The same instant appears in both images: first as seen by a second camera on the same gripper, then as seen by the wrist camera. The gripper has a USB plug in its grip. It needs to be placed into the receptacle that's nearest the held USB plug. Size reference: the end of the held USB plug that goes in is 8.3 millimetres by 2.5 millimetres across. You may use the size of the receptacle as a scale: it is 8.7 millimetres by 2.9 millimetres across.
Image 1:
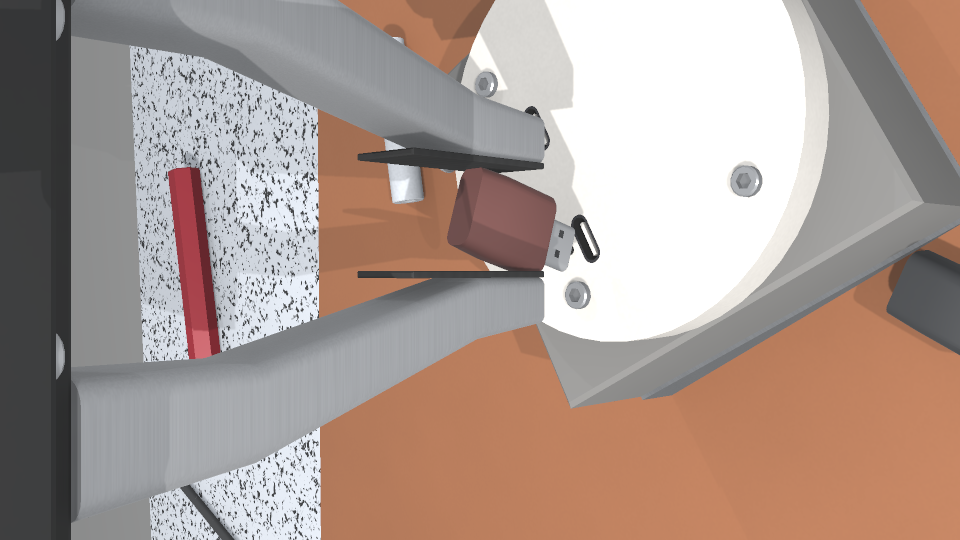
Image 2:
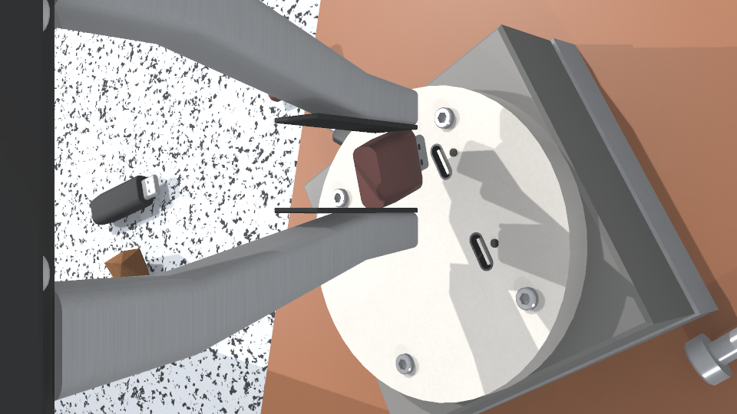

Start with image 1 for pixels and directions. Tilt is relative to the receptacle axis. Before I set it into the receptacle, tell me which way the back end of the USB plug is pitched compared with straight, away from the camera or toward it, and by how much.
Away from the camera by 9°

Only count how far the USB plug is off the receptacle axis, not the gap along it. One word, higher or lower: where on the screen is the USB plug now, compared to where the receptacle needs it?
lower

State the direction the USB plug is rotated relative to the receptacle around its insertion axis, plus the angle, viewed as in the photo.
clockwise, 29°

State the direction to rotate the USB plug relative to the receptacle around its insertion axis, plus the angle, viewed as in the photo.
counterclockwise, 29°

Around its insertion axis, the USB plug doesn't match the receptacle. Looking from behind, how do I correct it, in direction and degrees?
Counter-clockwise by 29°

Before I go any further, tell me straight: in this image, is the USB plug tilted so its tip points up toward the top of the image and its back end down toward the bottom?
No

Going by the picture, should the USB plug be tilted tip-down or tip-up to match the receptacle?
tip-up

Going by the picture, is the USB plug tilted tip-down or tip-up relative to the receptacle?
tip-down

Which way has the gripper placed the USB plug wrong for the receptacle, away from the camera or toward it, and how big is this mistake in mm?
Toward the camera, 0.9 mm.

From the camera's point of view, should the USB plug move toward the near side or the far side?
Toward the far side.

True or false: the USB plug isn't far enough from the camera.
True
